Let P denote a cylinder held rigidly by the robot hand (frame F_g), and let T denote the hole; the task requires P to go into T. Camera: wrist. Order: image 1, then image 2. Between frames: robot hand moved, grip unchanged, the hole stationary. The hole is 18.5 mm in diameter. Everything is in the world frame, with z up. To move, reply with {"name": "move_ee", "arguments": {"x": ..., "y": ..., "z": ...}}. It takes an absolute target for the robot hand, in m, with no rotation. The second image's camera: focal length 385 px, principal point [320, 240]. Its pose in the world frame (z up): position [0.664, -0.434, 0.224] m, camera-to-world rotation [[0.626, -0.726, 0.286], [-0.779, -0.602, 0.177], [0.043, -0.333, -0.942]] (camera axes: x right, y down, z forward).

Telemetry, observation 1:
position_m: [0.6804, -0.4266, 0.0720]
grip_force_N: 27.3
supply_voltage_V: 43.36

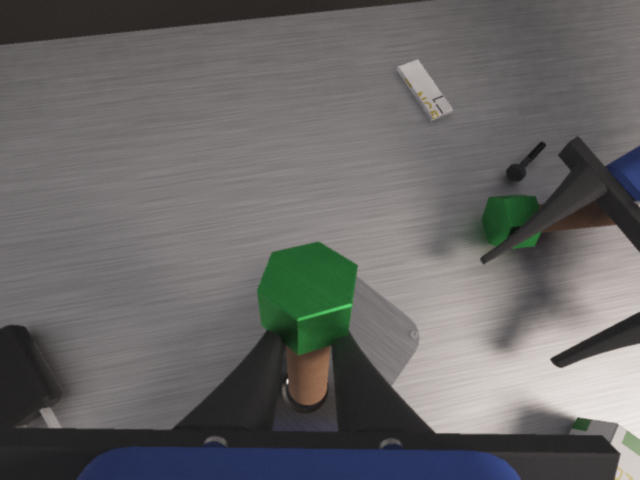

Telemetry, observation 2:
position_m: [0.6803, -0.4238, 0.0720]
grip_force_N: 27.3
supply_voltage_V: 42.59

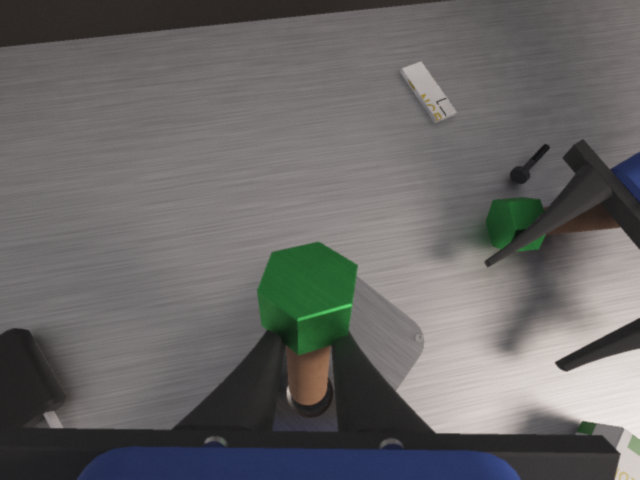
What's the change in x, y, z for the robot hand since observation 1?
[-0.0001, 0.0028, 0.0000]
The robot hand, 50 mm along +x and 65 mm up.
{"name": "move_ee", "arguments": {"x": 0.7303, "y": -0.4238, "z": 0.1370}}
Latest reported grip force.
27.3 N
